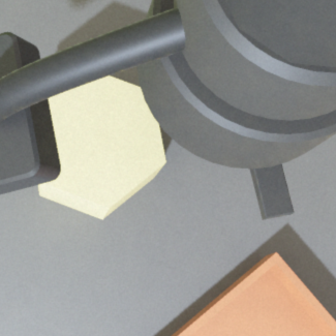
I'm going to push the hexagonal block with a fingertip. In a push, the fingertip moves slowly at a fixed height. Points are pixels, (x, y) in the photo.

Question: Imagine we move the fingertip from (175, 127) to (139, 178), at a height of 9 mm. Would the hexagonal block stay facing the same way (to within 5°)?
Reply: No.
